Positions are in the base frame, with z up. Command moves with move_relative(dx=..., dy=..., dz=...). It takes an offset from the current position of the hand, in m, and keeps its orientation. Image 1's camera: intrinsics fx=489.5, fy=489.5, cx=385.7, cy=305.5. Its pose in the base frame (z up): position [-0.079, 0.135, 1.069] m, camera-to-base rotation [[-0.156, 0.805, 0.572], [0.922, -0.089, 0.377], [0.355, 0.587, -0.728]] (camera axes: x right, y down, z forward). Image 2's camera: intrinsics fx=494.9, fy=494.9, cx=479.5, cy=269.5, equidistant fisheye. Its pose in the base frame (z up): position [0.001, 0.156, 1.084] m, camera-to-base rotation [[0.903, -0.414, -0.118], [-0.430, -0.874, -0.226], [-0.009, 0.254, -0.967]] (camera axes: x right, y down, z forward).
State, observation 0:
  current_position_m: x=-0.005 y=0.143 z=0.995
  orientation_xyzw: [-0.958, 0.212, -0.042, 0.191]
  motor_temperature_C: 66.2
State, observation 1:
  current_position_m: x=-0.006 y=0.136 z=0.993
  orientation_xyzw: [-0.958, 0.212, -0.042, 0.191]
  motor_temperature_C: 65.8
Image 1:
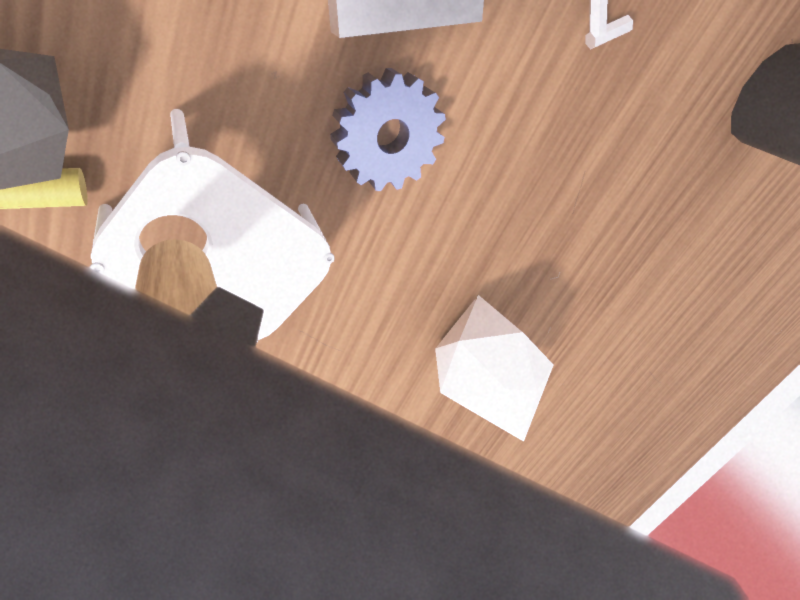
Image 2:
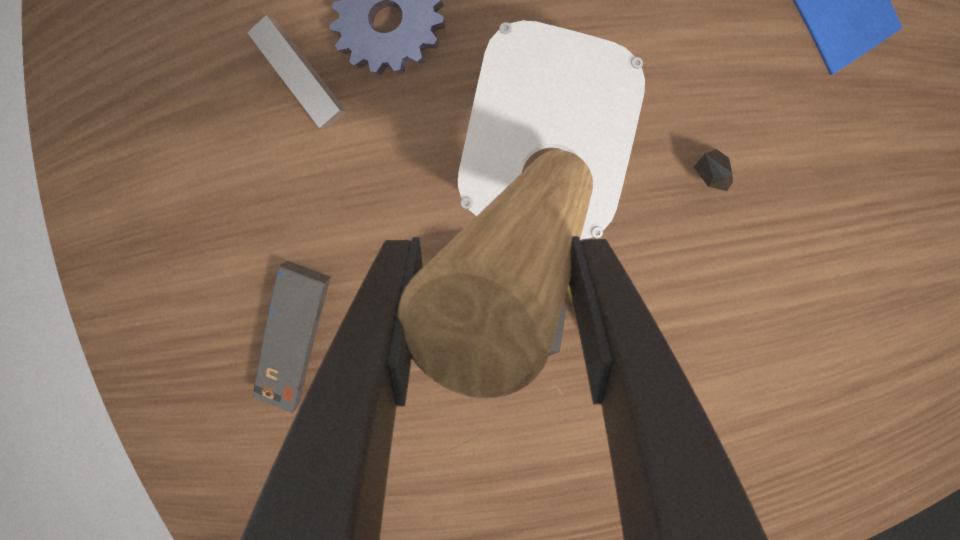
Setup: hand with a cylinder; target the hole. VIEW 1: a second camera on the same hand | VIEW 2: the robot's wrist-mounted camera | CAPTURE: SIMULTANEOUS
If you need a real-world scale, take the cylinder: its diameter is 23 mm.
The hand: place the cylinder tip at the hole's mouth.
move_relative(dx=0.000, dy=0.000, dz=-0.017)
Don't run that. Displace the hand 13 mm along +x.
move_relative(dx=0.013, dy=0.000, dz=0.000)
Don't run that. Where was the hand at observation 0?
x=-0.005 y=0.143 z=0.995
